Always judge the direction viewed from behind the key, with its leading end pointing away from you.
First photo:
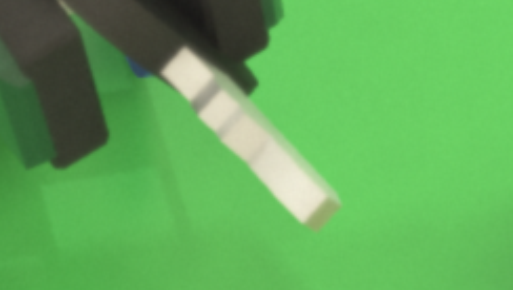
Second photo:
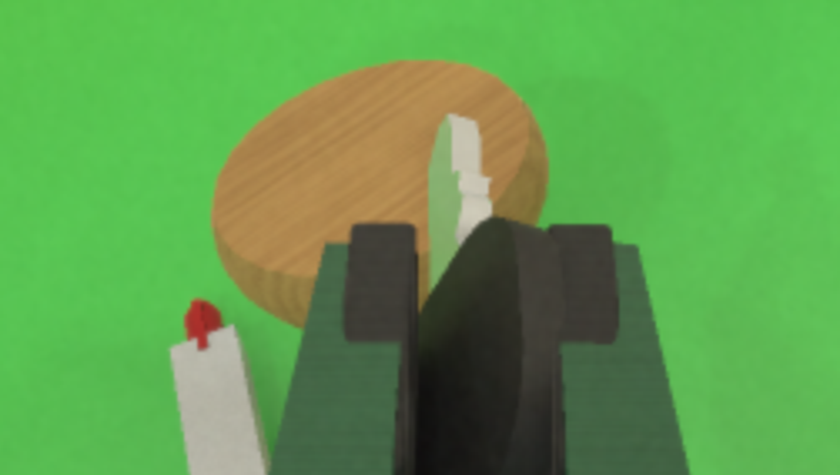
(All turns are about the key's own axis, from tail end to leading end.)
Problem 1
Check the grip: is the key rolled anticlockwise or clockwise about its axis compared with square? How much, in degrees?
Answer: clockwise, 24°
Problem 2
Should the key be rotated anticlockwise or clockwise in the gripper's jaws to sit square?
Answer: anticlockwise
